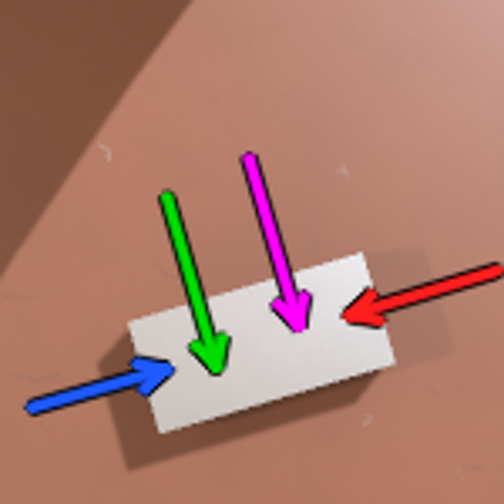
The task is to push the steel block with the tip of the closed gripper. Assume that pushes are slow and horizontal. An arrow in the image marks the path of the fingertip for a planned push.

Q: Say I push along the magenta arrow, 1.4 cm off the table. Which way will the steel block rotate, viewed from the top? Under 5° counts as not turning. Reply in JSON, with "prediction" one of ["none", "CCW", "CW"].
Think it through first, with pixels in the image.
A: The push goes from [248, 158] to [298, 325].
In the image, it goes mostly down.
The center of mass is at [261, 341].
The push's line passes right of the center of mass.
Pushing down, right of the center of mass, turns it clockwise.
Answer: {"prediction": "CW"}
